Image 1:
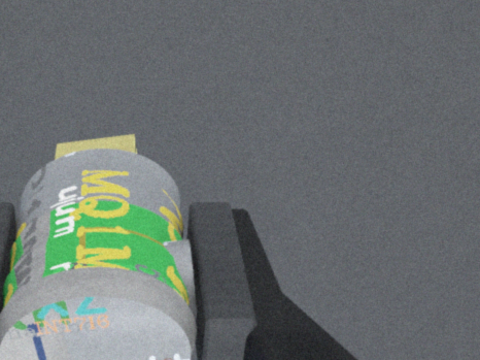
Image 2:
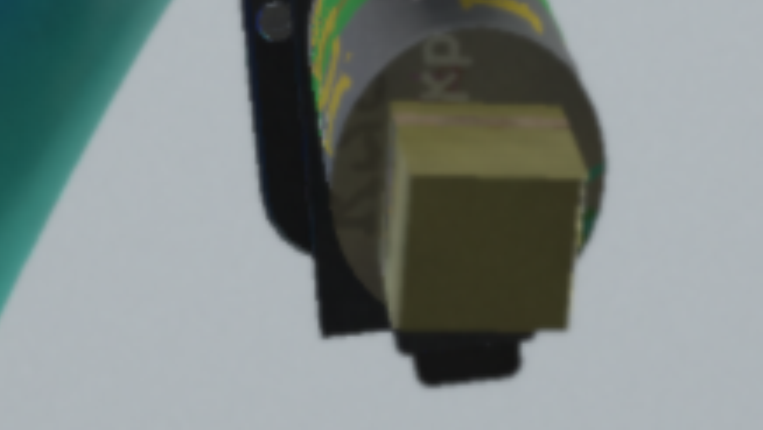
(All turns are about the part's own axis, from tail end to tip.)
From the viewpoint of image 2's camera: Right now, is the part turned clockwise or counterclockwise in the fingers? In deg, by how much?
8° clockwise
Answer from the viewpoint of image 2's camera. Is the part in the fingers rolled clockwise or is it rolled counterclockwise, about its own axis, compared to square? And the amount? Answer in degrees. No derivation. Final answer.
8° clockwise
